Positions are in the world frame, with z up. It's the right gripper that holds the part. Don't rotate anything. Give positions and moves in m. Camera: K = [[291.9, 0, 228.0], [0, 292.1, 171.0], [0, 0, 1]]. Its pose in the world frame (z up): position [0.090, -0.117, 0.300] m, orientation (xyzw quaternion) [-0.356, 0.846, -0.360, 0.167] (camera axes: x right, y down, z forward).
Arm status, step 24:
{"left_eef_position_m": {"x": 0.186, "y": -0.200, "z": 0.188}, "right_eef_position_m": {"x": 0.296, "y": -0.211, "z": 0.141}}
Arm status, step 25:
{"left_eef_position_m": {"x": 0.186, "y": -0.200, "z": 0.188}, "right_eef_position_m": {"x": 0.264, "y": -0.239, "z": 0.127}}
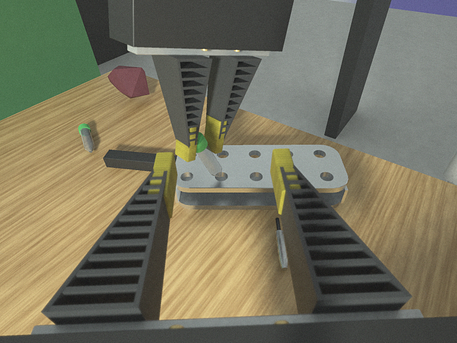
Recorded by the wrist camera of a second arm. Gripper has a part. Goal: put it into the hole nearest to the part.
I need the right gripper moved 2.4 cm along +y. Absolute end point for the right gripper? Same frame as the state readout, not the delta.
{"x": 0.264, "y": -0.215, "z": 0.127}
